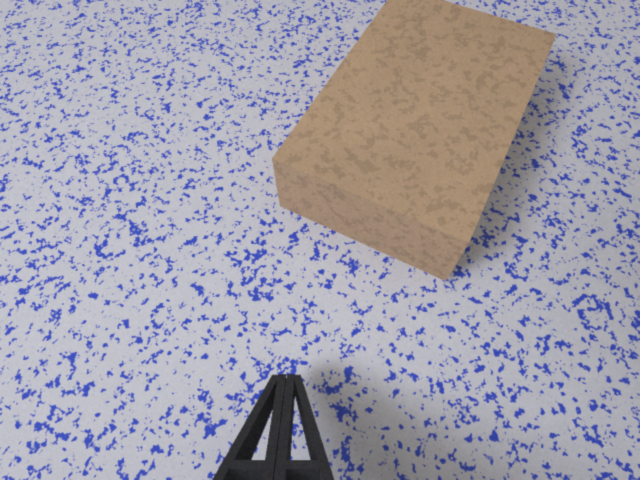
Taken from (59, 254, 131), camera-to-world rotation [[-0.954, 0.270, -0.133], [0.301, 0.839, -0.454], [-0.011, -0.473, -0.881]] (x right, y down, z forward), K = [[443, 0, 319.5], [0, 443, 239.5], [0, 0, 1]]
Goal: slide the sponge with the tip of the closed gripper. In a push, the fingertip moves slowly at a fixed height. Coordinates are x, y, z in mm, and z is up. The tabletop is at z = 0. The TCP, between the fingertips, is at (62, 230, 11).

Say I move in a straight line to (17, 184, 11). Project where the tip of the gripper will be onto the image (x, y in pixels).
(380, 196)

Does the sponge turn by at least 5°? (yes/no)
no
